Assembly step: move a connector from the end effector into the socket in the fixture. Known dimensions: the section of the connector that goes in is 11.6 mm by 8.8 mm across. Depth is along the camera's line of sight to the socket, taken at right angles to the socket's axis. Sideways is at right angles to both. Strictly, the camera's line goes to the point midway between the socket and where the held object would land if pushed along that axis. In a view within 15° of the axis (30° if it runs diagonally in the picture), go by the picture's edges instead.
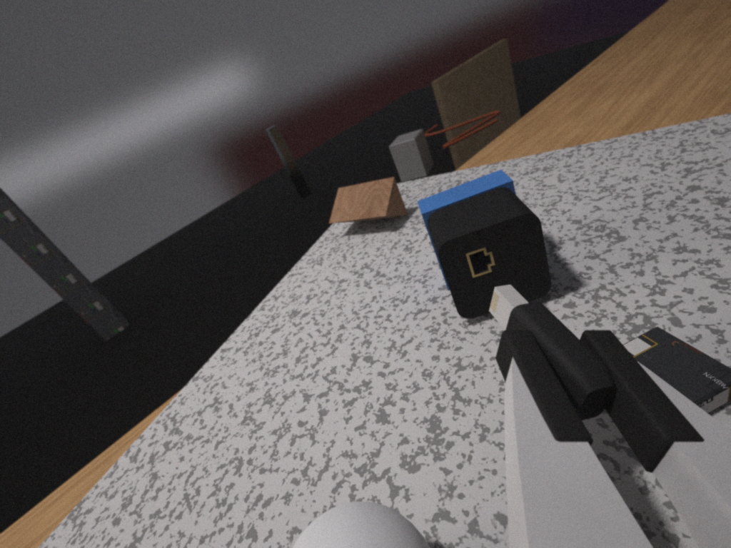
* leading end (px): (499, 297)
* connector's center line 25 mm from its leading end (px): (538, 341)
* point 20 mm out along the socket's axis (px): (491, 286)
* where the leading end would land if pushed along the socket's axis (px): (476, 254)
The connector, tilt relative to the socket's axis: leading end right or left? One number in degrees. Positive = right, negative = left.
-11
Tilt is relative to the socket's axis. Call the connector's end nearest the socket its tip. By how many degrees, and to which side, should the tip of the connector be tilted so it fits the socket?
11° to the right
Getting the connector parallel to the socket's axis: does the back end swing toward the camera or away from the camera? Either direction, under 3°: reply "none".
toward
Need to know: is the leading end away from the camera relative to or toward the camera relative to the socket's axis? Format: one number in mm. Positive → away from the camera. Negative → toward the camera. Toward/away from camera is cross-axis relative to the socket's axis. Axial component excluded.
-4.9
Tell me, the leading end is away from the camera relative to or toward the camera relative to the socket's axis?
toward
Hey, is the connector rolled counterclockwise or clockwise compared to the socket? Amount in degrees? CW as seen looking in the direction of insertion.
clockwise, 22°
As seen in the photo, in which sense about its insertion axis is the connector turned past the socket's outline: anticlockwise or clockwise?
clockwise
